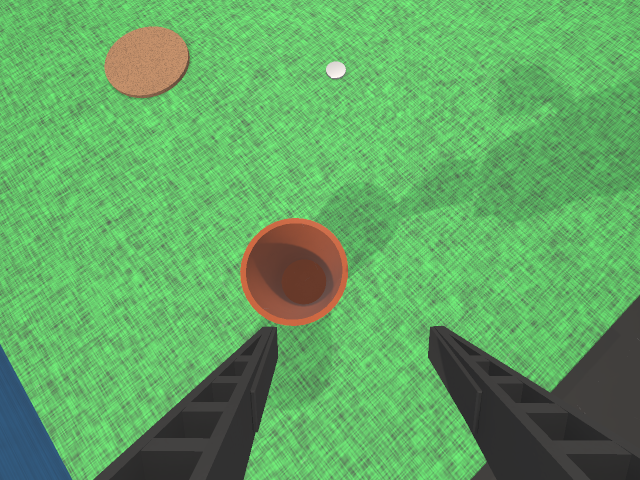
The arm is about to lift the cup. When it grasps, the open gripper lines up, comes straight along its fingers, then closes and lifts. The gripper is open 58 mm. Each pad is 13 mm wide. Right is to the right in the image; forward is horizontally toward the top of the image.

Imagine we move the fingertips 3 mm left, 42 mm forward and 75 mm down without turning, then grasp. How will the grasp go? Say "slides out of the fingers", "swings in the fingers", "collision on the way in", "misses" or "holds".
holds

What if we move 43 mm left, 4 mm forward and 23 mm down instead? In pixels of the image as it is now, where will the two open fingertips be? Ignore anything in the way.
(194, 327) and (317, 327)

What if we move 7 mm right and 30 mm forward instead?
(296, 264) and (437, 263)

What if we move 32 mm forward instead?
(280, 259) and (421, 258)

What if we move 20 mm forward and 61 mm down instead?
(295, 295) and (390, 295)
